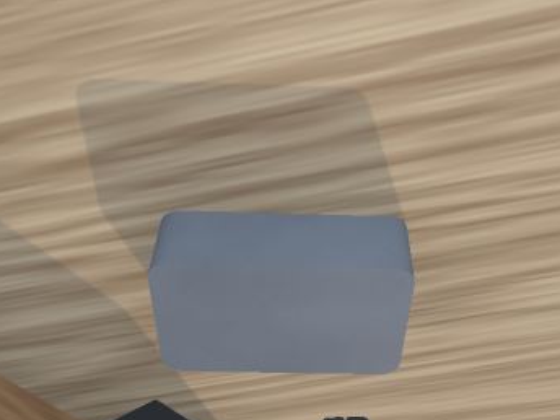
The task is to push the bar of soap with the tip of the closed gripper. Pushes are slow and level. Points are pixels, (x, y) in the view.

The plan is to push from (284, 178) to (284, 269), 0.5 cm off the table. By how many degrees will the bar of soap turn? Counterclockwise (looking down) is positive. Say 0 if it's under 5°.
0
